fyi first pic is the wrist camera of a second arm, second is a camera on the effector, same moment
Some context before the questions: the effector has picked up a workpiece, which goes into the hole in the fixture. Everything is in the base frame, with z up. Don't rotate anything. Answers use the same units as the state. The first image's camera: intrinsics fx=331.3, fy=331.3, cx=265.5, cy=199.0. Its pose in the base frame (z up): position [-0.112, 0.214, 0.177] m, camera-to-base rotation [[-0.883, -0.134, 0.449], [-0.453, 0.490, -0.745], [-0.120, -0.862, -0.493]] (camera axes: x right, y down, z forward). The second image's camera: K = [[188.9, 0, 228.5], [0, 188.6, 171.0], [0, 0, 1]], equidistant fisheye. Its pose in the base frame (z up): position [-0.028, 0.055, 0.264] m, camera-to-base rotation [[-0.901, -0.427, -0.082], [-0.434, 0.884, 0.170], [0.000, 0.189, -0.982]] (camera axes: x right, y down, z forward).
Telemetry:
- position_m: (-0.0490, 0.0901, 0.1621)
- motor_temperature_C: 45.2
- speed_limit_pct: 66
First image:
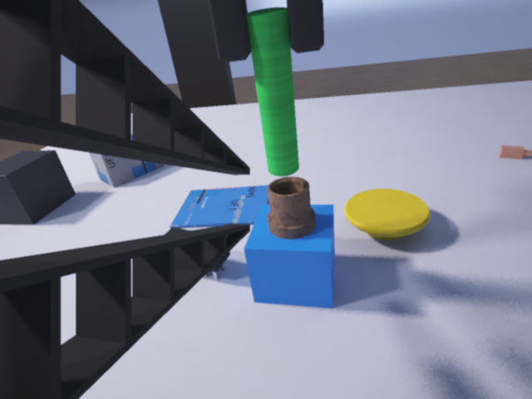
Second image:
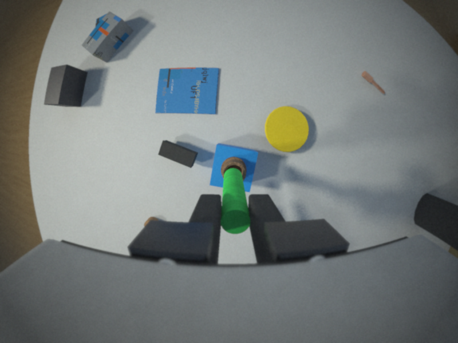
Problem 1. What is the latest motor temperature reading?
45.2 C
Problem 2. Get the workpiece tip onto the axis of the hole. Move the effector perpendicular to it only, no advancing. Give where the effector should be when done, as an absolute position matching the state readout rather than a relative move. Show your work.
Now at (-0.0490, 0.0901, 0.1621)
Move by (-0.0010, -0.0010, 0.0000)
x: -0.0490 - 0.0010 = -0.0500
y: 0.0901 - 0.0010 = 0.0891
z: 0.1621 + 0.0000 = 0.1621
=> (-0.0500, 0.0891, 0.1621)
